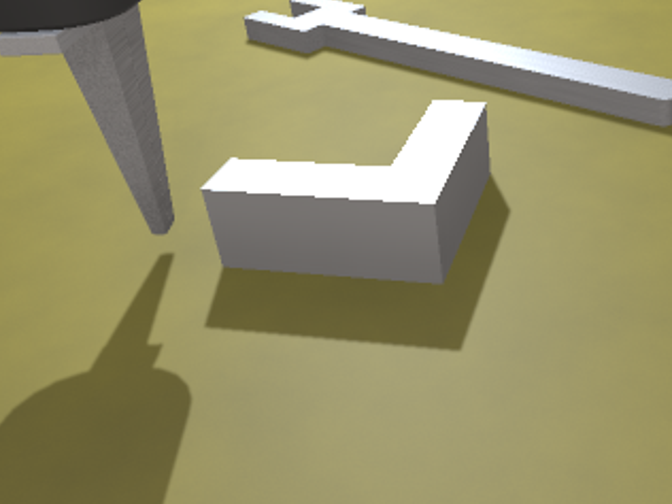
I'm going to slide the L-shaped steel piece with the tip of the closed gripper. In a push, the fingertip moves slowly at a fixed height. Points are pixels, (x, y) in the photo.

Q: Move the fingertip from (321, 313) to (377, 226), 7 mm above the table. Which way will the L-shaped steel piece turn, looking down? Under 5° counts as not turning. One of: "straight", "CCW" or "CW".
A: straight
